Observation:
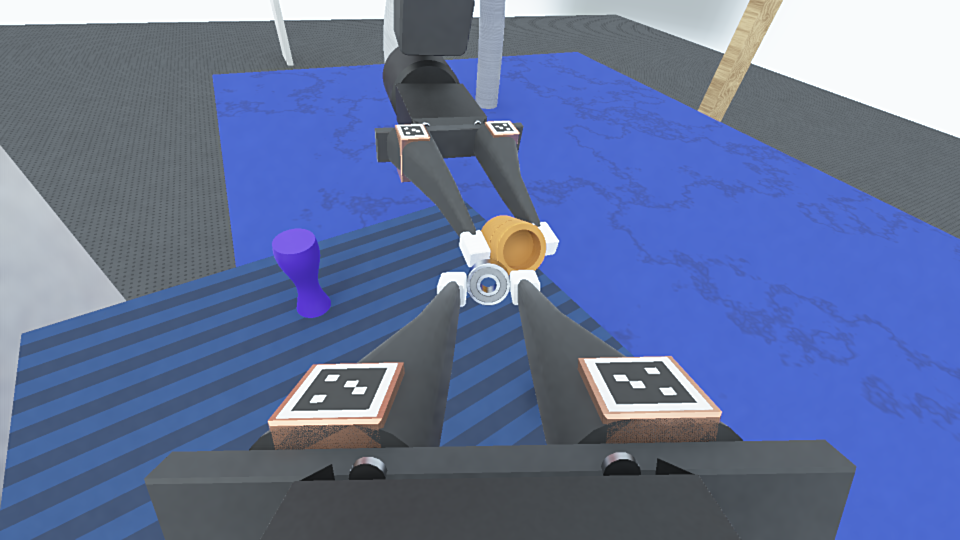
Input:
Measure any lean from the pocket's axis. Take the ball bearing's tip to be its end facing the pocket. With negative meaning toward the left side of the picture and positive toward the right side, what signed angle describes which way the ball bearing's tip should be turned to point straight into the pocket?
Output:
-20.5°
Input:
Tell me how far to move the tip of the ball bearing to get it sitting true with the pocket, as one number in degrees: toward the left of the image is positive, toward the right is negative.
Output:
20.5°
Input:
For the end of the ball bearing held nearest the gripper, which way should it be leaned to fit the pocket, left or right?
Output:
right
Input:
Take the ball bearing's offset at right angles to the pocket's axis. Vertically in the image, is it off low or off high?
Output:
Low
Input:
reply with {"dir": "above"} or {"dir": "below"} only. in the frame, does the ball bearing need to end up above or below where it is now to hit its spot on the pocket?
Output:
{"dir": "above"}
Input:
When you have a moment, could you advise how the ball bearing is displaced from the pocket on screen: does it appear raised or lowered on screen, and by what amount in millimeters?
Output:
Lowered, 9.4 mm
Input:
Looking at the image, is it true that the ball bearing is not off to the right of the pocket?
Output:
Yes
